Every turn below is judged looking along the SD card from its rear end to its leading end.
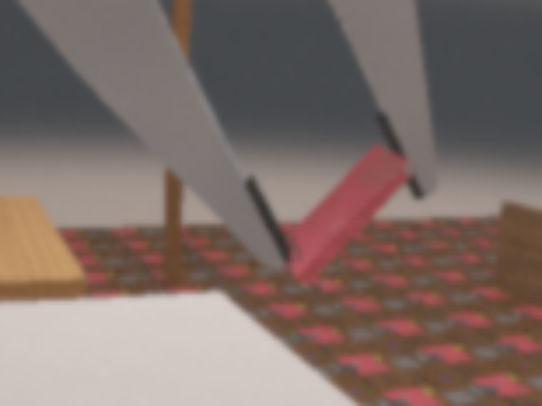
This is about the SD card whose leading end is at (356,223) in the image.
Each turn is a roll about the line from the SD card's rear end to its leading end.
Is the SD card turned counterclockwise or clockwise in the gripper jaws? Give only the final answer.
Clockwise

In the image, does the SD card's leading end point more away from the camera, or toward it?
Toward

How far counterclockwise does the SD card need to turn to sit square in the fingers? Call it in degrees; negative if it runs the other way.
20
